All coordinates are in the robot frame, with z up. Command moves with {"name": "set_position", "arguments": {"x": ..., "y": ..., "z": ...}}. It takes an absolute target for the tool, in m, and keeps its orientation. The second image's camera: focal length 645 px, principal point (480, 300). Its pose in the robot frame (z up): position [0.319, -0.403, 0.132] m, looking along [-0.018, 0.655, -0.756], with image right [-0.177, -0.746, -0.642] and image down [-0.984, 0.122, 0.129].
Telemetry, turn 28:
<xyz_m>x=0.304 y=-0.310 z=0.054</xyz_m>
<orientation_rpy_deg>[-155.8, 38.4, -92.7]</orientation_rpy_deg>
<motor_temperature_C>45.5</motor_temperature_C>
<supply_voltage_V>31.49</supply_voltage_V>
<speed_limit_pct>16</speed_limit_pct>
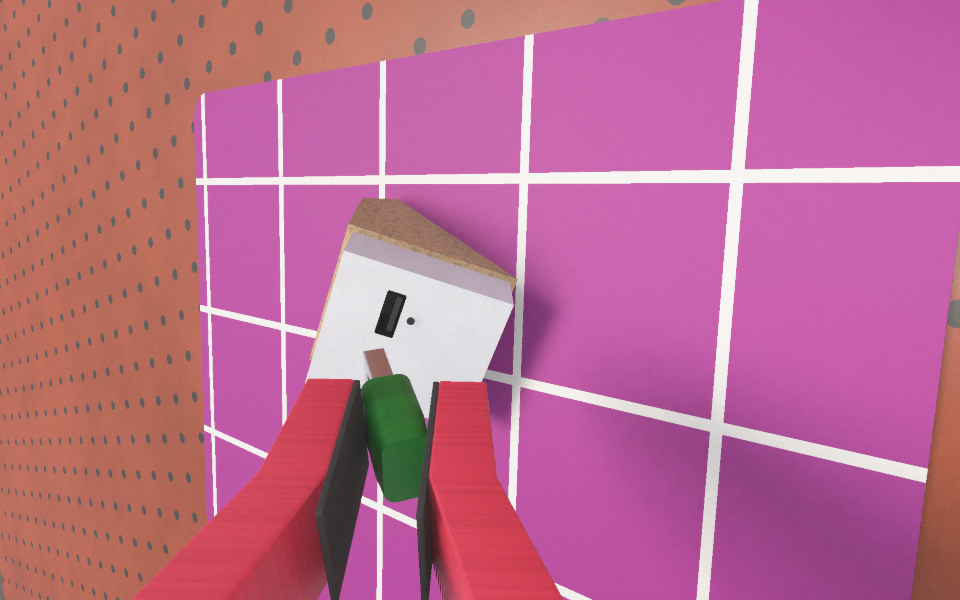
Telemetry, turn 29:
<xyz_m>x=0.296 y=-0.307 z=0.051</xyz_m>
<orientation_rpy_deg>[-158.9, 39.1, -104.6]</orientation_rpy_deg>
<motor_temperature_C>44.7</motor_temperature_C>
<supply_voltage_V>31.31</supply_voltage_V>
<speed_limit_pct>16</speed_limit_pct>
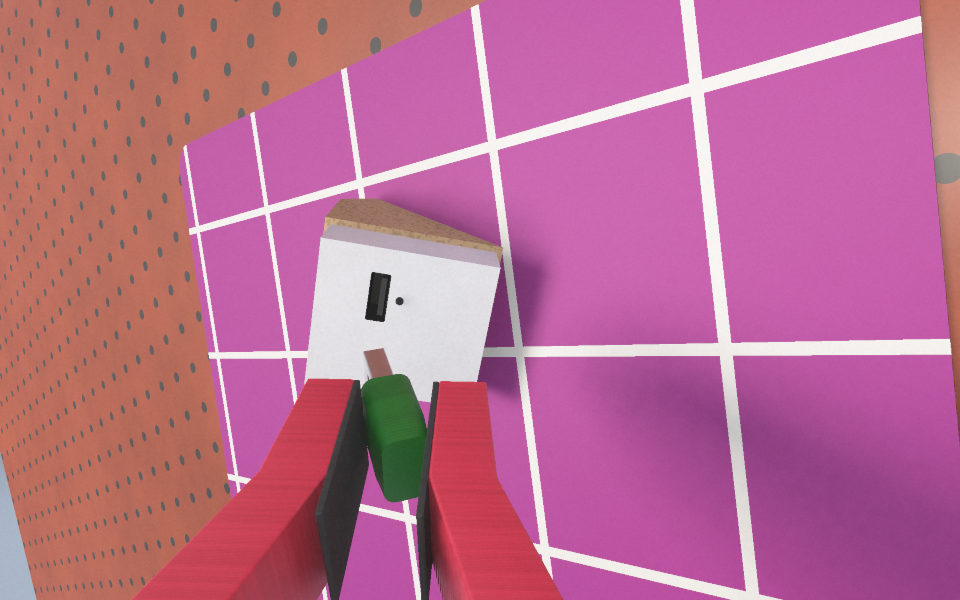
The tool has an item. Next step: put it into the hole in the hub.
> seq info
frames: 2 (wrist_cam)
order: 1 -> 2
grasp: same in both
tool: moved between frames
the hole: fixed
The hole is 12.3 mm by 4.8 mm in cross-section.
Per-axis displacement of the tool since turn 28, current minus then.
x=-0.008 y=0.003 z=-0.003
